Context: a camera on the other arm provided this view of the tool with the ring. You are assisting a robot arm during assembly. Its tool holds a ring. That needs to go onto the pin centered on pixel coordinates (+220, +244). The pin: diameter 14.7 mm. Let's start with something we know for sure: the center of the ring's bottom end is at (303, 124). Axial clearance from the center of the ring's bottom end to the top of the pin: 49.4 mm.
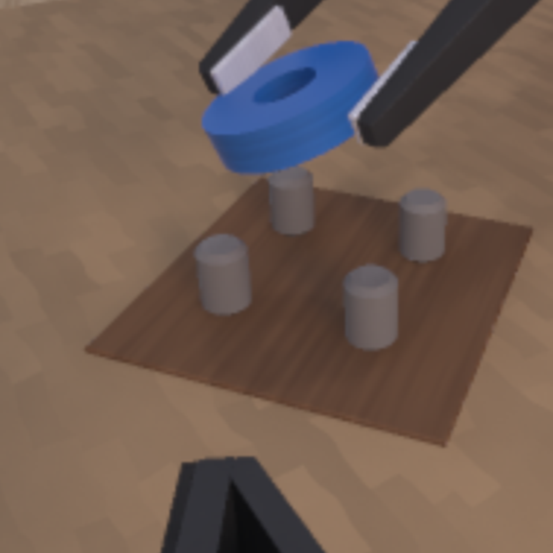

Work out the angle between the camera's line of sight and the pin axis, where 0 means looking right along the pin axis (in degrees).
58°
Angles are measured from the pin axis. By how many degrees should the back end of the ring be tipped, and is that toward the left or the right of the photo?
21°, toward the right.
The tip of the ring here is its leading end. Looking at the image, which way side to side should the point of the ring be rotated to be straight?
Left
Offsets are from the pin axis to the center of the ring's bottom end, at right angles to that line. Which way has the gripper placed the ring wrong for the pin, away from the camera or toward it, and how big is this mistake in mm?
Toward the camera, 30 mm.
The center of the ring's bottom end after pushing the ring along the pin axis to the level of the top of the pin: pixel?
(312, 299)
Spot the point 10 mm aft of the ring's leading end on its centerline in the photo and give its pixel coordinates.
(284, 86)
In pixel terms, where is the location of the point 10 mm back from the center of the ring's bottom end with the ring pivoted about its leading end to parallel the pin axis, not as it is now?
(301, 83)
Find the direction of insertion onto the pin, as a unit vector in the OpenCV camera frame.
[-0.01, 0.85, 0.52]
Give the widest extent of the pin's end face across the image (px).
38 px
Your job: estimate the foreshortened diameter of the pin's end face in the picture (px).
20 px
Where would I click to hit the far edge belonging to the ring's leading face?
(297, 94)
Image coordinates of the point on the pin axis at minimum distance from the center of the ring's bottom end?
(200, 80)
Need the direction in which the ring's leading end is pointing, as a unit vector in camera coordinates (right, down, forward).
[0.35, 0.79, 0.50]
